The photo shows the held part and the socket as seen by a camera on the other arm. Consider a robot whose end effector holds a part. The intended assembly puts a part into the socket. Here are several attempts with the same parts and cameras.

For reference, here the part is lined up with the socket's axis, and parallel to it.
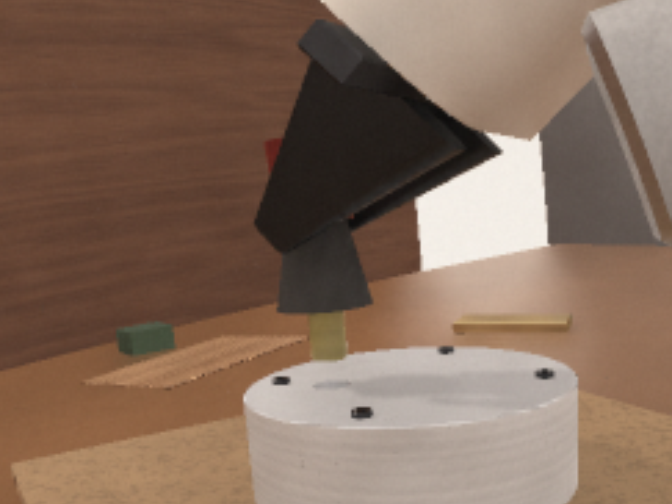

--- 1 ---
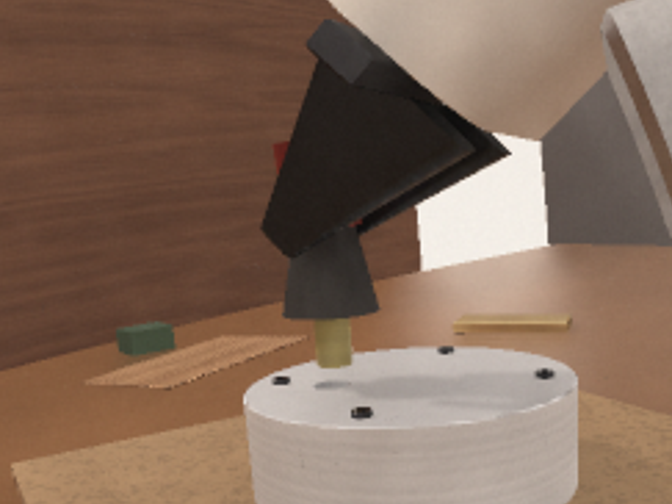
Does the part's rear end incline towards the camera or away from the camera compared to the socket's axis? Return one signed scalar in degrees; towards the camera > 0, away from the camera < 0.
0
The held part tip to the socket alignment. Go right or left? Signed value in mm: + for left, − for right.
1.1
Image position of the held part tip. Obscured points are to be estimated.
(334, 364)
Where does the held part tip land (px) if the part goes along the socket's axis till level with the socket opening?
(336, 386)

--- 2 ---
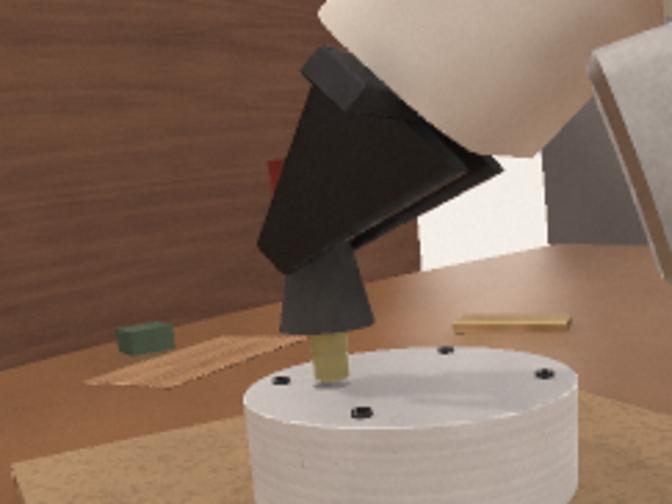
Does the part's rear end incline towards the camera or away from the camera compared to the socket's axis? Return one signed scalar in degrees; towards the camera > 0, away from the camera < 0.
0
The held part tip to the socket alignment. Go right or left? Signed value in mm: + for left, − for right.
0.1
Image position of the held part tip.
(332, 377)
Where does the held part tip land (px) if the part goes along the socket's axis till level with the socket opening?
(332, 384)

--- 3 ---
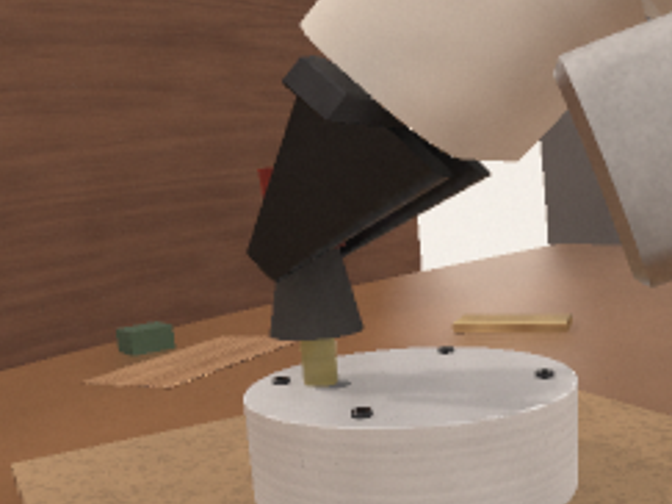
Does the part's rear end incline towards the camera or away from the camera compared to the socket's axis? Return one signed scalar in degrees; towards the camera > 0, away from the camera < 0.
0
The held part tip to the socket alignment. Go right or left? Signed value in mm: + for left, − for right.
-2.6
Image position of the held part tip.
(321, 382)
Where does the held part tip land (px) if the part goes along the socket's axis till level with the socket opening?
(321, 383)

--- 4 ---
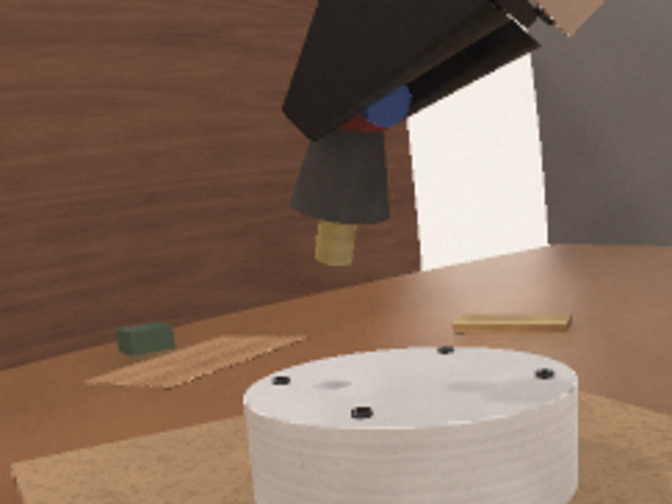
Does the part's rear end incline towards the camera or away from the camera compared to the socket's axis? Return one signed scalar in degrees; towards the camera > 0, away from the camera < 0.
17
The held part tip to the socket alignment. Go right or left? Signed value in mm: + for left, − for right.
3.0
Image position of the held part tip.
(333, 259)
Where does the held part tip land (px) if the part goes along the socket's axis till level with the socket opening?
(344, 385)

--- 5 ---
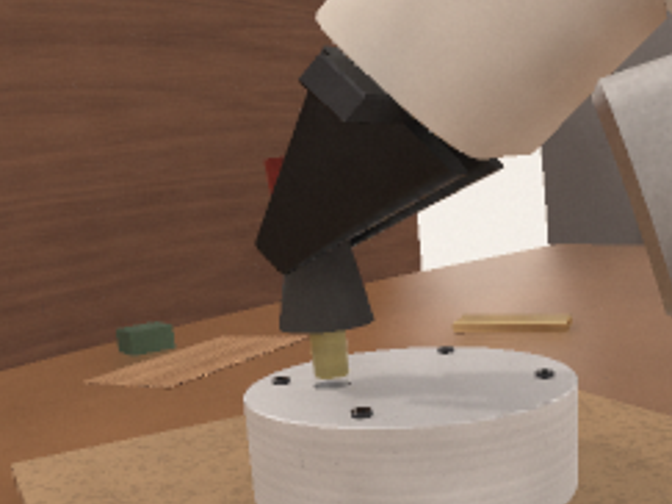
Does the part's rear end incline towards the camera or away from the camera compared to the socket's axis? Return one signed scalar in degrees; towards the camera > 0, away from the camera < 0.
2
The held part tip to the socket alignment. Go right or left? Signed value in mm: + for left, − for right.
0.1
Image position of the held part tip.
(331, 374)
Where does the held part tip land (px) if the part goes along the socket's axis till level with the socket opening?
(332, 384)

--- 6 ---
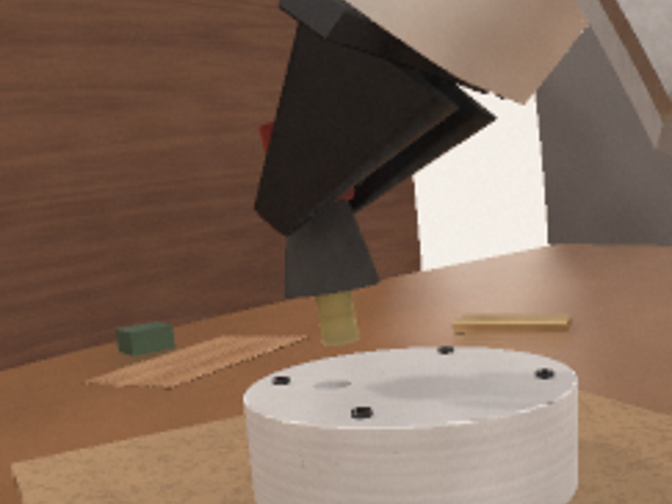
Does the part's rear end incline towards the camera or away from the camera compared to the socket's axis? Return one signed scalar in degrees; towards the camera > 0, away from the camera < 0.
-2
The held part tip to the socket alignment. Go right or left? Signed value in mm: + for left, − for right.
3.0
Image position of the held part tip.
(341, 342)
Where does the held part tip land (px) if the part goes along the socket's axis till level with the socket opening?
(345, 386)

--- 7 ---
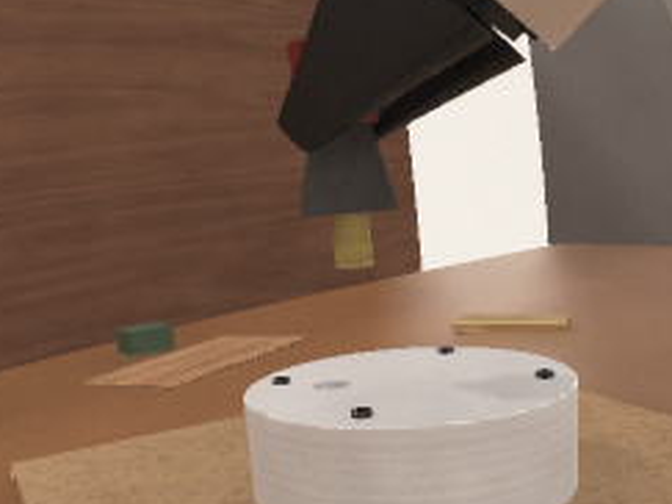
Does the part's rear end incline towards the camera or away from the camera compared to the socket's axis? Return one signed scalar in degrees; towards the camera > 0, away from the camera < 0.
0
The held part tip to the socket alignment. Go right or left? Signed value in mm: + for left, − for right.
7.7
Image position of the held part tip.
(354, 266)
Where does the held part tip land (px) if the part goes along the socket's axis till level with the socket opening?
(364, 384)
